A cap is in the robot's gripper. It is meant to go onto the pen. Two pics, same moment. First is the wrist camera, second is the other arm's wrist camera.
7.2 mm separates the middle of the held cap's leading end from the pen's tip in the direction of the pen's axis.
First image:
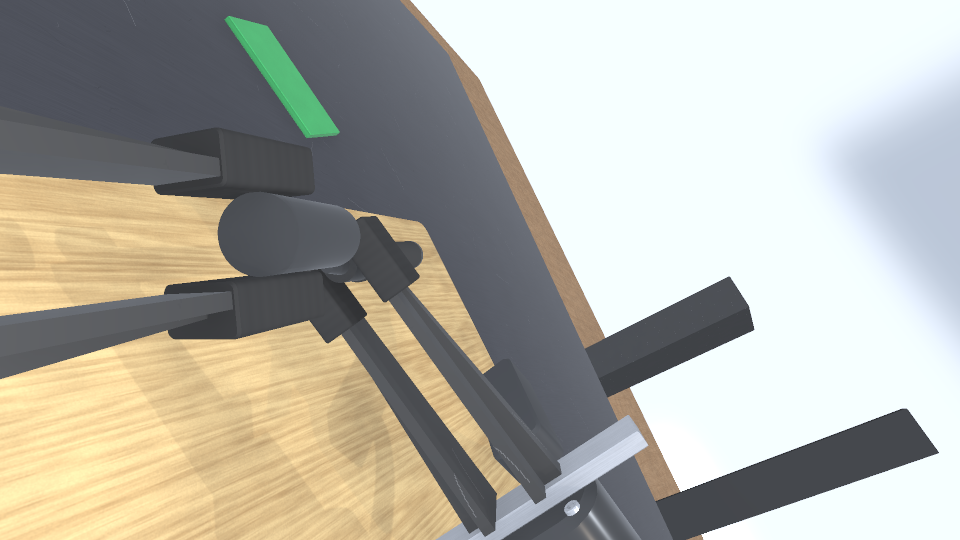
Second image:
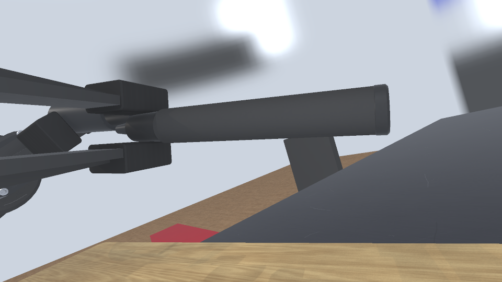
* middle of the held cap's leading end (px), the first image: [330, 236]
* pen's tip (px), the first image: [326, 267]
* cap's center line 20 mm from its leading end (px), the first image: [298, 235]
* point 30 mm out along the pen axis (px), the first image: [277, 274]
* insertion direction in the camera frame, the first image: [0.08, -0.05, 1.00]
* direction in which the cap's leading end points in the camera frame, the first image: [0.08, -0.04, 1.00]
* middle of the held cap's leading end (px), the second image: [116, 112]
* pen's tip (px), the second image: [119, 129]
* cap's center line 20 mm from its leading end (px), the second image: [88, 115]
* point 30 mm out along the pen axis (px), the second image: [75, 132]
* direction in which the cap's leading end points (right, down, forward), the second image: [0.91, -0.03, -0.42]
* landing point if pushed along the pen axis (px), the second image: [127, 110]
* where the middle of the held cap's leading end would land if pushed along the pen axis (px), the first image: [339, 236]
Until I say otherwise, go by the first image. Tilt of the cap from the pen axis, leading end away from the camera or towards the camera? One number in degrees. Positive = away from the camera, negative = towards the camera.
0
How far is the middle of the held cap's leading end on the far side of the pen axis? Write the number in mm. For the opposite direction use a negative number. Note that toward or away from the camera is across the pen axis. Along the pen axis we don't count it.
-4.7
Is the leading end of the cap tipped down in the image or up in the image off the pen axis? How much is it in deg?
0°
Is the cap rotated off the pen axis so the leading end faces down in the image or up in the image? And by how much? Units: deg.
0°
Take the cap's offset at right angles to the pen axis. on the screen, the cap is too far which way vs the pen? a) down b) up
b
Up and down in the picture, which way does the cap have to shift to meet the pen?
Down
